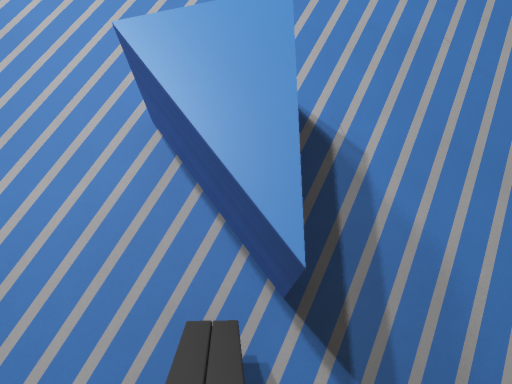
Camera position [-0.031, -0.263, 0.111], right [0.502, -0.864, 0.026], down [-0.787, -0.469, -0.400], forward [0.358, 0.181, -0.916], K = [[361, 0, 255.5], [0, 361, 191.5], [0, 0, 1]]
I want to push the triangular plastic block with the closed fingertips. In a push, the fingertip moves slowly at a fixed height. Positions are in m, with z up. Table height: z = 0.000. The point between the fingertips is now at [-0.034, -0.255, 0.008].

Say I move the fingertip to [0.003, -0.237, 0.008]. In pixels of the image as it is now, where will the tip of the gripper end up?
[229, 197]

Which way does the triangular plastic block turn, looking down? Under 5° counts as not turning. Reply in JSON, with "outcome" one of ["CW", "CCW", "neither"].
{"outcome": "CCW"}

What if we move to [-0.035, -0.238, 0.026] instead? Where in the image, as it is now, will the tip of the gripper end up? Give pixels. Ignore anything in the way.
[142, 303]

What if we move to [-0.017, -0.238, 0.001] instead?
[198, 258]

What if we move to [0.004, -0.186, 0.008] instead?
[101, 125]
